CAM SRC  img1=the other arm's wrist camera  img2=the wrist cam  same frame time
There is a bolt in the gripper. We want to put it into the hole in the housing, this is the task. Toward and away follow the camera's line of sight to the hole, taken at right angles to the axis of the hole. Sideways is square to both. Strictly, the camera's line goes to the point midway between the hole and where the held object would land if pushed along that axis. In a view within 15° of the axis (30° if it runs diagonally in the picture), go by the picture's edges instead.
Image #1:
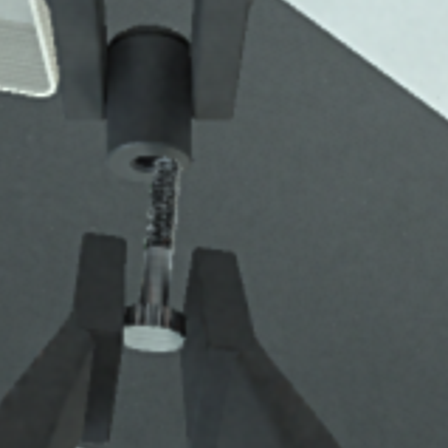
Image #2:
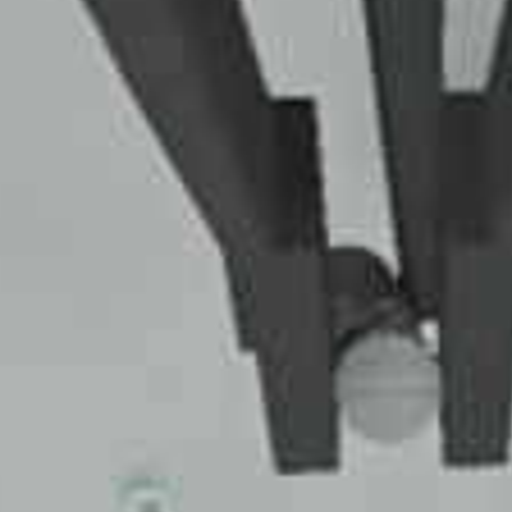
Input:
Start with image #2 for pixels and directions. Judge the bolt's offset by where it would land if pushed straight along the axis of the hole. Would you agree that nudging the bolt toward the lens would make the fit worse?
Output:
Yes
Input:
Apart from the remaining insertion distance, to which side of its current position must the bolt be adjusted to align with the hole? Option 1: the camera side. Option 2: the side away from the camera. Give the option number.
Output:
2
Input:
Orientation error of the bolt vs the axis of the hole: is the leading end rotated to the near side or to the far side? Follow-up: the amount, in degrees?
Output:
far side, 4.0°
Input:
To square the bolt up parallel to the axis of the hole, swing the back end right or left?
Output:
right
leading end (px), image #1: [167, 164]
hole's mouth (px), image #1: [148, 164]
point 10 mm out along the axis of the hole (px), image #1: [148, 215]
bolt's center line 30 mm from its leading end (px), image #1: [151, 324]
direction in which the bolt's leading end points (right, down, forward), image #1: [0.09, -0.94, 0.32]
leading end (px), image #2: [386, 321]
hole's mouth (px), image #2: [362, 349]
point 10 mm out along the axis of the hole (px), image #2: [370, 372]
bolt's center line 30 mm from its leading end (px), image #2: [388, 383]
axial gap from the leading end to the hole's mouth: 1.8 mm
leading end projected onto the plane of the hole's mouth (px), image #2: [384, 317]
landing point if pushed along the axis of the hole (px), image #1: [167, 155]
